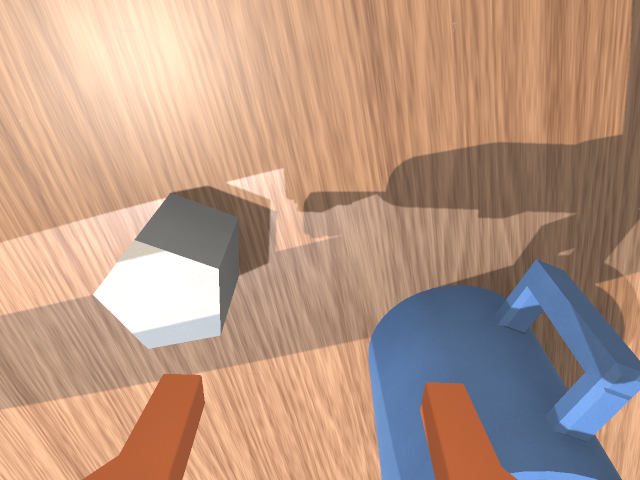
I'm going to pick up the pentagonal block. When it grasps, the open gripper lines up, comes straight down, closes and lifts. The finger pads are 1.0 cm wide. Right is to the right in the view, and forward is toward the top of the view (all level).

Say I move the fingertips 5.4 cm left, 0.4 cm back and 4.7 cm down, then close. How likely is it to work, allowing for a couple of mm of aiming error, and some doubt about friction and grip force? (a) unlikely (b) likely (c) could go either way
b
